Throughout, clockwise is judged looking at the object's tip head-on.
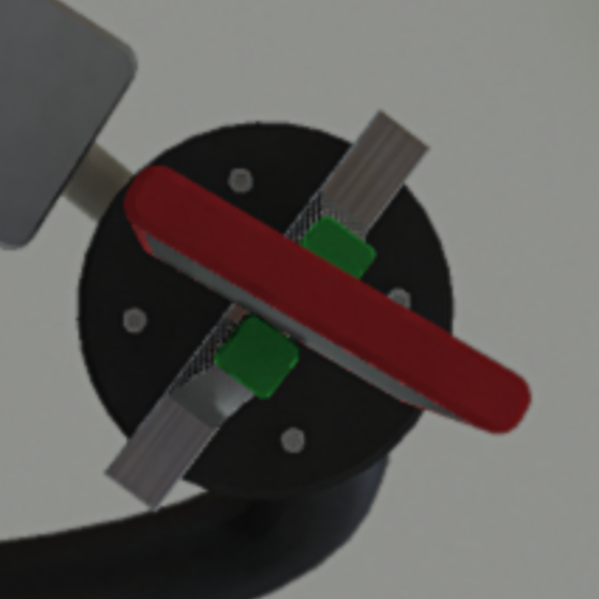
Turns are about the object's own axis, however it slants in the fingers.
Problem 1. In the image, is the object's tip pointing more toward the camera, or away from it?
Toward

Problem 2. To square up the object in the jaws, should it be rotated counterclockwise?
No
